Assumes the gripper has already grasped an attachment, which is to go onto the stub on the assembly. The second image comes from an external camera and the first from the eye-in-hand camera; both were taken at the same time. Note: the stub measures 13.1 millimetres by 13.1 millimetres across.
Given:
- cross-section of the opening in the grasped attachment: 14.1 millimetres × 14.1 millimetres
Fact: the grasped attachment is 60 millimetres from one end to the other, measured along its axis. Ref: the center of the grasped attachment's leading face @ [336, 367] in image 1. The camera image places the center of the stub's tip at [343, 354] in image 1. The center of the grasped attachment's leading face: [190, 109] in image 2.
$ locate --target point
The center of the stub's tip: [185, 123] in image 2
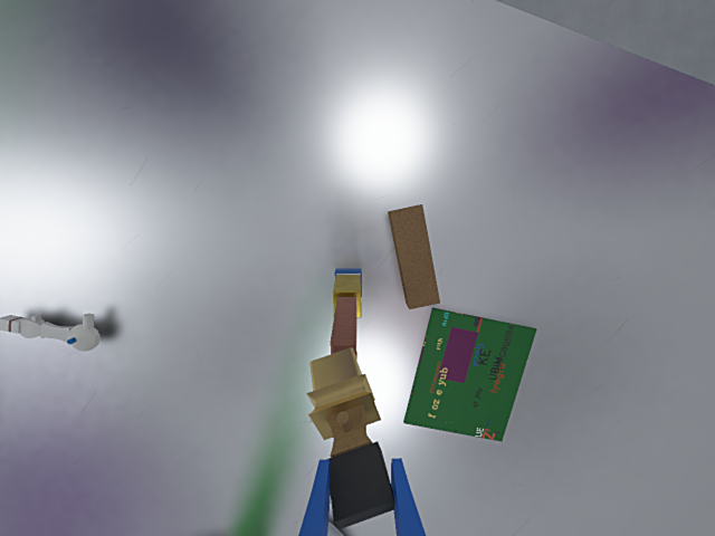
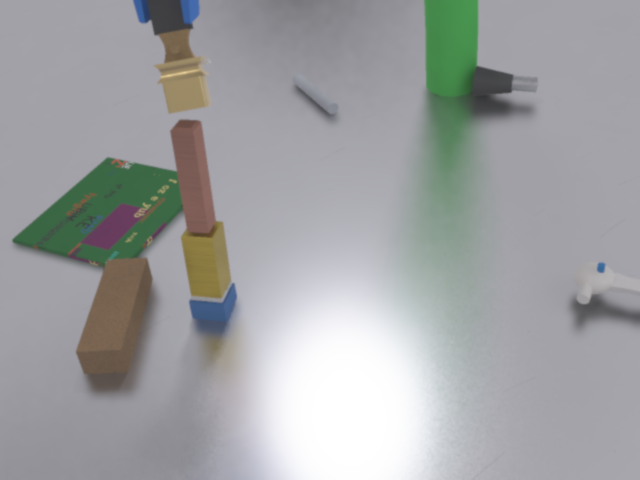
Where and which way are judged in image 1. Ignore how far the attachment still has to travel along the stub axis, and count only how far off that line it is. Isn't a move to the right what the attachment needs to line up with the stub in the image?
Yes

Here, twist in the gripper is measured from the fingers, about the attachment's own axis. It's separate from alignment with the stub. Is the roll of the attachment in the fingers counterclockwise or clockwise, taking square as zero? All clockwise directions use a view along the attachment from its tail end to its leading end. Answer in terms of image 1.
Counterclockwise

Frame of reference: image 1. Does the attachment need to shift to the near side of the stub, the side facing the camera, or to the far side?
near

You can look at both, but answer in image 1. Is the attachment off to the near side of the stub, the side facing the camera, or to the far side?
far

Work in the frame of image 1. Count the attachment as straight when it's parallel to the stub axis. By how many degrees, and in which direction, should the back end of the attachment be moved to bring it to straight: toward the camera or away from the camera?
17°, toward the camera

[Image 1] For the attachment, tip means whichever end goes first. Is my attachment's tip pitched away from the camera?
No.

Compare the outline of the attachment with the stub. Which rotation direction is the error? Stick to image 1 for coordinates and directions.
Counterclockwise

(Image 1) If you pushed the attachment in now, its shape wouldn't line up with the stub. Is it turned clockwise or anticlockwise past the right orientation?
It's turned anticlockwise past it.

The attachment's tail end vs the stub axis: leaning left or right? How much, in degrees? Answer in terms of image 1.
13° right

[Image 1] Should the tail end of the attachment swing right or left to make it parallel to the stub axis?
Left
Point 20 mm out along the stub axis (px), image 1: [342, 378]
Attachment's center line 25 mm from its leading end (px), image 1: [346, 416]
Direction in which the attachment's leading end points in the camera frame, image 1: [-0.21, -0.53, 0.82]
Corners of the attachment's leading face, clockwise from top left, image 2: [168, 114], [174, 111], [212, 104], [207, 106]
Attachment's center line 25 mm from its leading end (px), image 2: [180, 62]
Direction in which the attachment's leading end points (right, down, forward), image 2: [0.18, 0.96, 0.21]
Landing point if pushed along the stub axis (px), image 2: [192, 121]
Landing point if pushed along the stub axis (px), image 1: [337, 359]

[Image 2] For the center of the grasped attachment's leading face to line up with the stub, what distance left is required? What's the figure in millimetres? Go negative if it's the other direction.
3.9

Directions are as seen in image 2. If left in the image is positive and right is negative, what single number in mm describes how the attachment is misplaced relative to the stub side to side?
-3.9 mm
